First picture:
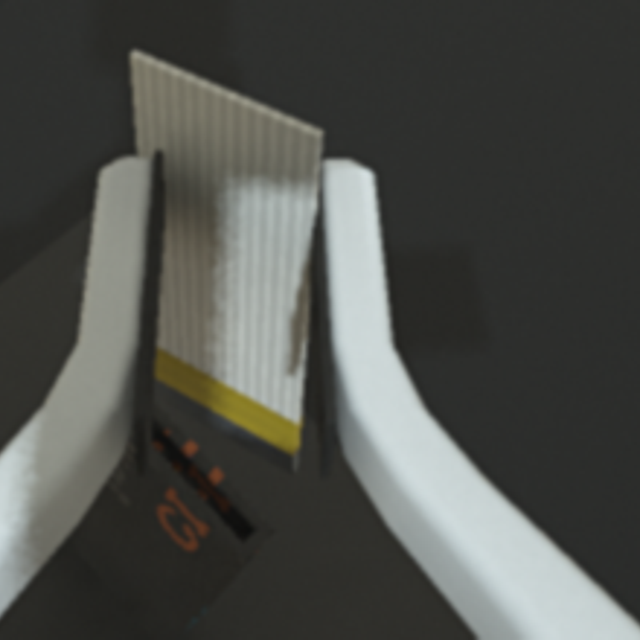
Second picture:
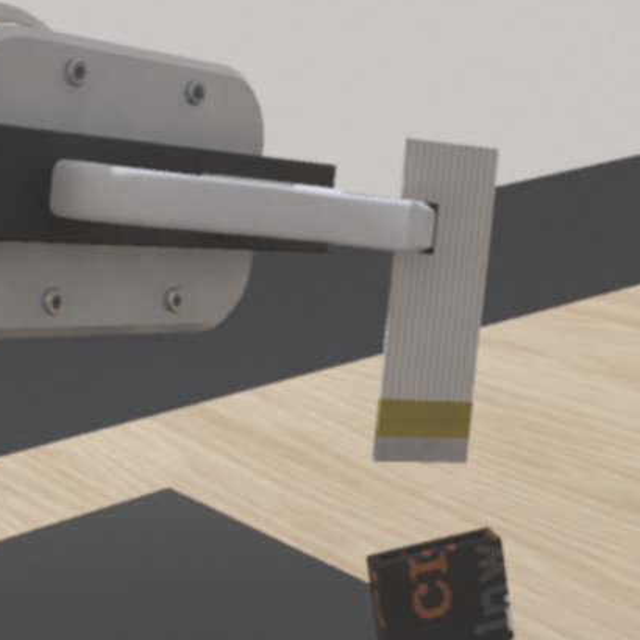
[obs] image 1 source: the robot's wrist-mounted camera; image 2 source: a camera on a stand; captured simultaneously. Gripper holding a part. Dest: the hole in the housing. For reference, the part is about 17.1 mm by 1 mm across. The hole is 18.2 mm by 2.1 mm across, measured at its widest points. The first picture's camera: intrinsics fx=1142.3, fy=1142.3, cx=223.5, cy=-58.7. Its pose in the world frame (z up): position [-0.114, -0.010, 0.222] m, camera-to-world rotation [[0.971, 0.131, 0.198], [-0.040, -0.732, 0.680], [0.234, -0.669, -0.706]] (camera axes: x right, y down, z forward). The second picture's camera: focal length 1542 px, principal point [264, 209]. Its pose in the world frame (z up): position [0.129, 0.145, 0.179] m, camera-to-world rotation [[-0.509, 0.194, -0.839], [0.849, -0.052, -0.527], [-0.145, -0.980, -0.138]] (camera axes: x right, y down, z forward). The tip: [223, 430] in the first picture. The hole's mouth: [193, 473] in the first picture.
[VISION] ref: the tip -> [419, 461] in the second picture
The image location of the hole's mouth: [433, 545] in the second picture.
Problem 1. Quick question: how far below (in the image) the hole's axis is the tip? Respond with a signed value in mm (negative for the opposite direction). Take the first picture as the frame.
0

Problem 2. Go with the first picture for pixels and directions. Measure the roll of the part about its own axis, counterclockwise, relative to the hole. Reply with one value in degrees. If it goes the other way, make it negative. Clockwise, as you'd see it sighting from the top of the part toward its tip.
11

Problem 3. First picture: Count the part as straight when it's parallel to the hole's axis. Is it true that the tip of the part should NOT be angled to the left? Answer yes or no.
no

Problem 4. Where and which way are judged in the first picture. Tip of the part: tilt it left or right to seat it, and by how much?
Left by 13°

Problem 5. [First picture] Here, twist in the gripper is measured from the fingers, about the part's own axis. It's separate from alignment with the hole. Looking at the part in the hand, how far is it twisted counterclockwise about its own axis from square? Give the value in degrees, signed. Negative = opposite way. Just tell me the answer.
-30

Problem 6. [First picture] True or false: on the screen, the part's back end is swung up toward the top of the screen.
True

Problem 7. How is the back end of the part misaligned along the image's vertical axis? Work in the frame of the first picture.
Tilted up

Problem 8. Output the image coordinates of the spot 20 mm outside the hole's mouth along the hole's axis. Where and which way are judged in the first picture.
[234, 407]

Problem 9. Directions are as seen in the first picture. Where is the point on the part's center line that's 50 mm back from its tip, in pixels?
[223, 103]

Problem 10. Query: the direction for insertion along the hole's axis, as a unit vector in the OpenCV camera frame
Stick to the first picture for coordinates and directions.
[-0.23, 0.67, 0.71]

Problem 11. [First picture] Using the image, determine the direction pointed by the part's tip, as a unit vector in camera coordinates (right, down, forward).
[0.00, 0.78, 0.62]

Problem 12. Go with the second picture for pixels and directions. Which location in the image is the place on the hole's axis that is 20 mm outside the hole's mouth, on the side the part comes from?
[417, 426]

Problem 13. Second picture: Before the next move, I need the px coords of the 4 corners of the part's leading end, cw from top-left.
[371, 460], [463, 461], [466, 463], [374, 461]

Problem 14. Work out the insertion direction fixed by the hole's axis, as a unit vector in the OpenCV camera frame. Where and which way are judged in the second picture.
[0.15, 0.98, 0.14]

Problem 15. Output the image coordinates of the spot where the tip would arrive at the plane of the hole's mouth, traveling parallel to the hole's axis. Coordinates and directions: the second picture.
[431, 545]

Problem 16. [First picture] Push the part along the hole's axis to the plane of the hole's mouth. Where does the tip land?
[195, 476]

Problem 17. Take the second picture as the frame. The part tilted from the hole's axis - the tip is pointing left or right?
left

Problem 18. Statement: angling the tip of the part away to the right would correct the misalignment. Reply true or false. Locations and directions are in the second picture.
true
